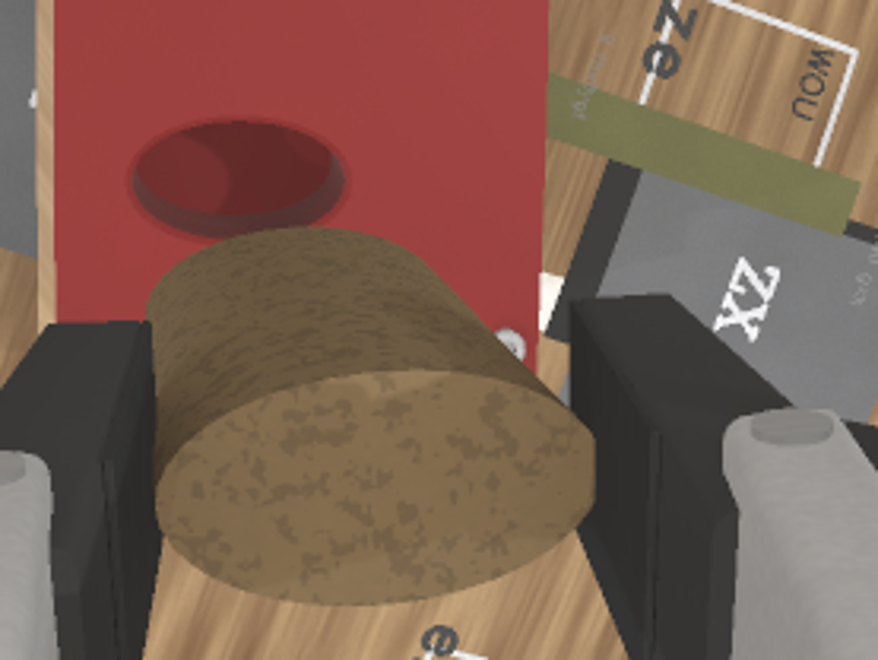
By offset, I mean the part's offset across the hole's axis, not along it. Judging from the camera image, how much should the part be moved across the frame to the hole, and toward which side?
2.6 mm toward the left

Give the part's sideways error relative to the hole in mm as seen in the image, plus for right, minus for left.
+2.6 mm

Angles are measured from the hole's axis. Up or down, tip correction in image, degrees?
Up 1.7°

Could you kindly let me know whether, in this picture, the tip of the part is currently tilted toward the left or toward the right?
The tip is tilted toward the left.

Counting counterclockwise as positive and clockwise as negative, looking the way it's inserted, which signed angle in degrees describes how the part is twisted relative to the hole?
3.4°

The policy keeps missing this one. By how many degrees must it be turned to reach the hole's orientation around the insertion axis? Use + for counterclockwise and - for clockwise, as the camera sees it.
-3.4°
